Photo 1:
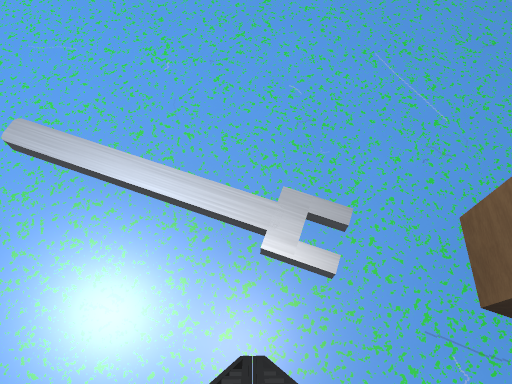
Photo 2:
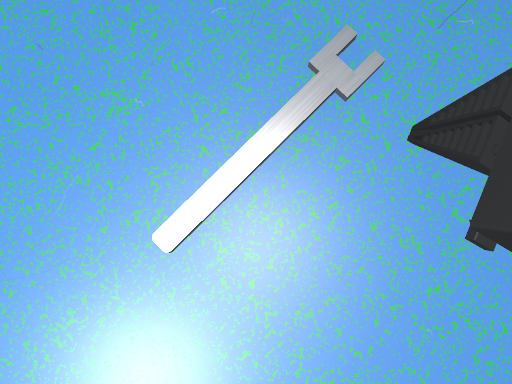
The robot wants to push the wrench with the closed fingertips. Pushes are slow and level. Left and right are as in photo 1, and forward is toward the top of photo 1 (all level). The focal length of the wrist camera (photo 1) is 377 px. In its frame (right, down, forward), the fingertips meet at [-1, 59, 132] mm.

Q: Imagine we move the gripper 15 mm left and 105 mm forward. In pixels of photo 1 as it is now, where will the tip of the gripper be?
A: [221, 118]

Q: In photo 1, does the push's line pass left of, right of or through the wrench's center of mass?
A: Right of it

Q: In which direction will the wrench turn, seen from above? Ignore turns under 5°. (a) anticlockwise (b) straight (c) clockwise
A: a

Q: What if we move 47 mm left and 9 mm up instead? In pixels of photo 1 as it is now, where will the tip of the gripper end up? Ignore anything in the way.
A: [109, 360]

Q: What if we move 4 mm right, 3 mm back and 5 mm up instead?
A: [263, 371]

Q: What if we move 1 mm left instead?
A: [249, 362]
